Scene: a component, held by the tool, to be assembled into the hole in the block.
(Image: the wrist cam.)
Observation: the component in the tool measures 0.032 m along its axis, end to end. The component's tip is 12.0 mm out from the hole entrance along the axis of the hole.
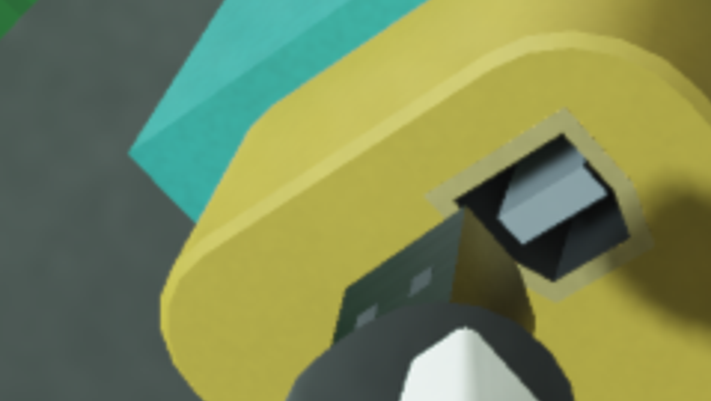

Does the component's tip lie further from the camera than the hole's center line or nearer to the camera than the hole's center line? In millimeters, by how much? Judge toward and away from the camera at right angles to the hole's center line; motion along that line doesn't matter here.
1.8 mm nearer

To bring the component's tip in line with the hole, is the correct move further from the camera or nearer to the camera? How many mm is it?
1.8 mm further

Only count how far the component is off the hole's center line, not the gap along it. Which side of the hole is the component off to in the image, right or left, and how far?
Left, 3.7 mm

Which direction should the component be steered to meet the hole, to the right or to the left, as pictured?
It should be steered to the right.

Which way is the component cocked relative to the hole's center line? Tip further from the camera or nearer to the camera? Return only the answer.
Further

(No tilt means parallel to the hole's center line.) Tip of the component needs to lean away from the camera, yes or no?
No

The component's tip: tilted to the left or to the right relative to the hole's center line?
Left

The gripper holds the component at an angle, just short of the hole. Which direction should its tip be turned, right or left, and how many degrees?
Right, 5.6 degrees
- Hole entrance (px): [549, 213]
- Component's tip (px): [449, 294]
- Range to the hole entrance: 12.7 cm
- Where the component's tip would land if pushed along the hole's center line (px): [496, 168]
